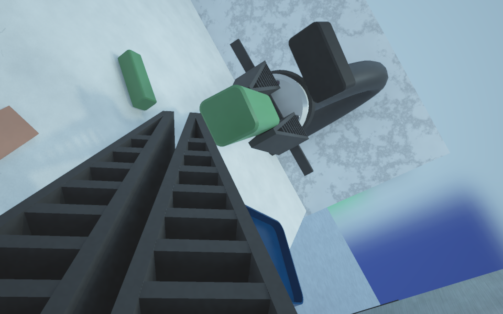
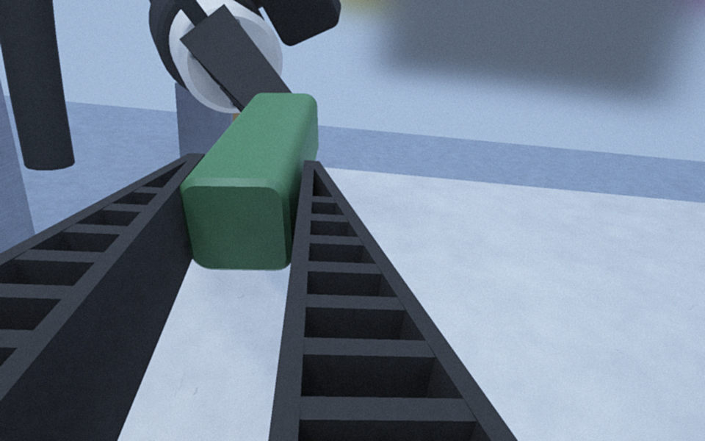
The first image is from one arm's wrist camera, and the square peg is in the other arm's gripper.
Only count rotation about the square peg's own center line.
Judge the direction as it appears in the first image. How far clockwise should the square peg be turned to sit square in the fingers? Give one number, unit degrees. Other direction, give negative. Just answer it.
-5
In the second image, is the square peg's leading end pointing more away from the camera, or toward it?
Away
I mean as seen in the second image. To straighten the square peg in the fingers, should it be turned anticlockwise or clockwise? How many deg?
Clockwise, 5 degrees
